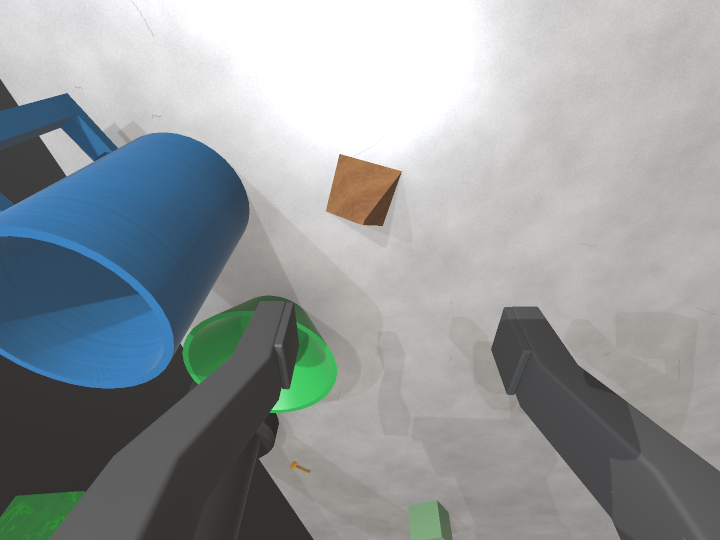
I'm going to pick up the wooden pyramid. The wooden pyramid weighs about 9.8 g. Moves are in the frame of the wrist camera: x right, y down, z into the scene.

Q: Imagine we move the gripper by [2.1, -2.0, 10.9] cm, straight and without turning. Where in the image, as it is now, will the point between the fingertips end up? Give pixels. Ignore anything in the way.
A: [413, 266]

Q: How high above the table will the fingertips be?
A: 0.9 cm

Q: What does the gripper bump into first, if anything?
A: Nothing

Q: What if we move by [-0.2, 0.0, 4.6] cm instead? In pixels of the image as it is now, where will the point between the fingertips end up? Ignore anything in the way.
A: [382, 310]

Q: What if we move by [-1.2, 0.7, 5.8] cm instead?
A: [359, 321]
